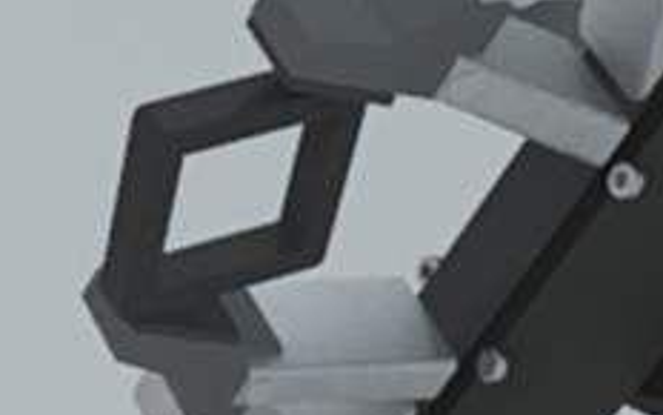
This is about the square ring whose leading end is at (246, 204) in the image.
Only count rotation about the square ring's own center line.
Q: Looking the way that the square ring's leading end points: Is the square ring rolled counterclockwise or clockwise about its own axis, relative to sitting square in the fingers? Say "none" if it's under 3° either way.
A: Clockwise
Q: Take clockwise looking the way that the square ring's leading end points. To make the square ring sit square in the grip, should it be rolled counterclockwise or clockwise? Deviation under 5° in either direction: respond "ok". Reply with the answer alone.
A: Counterclockwise
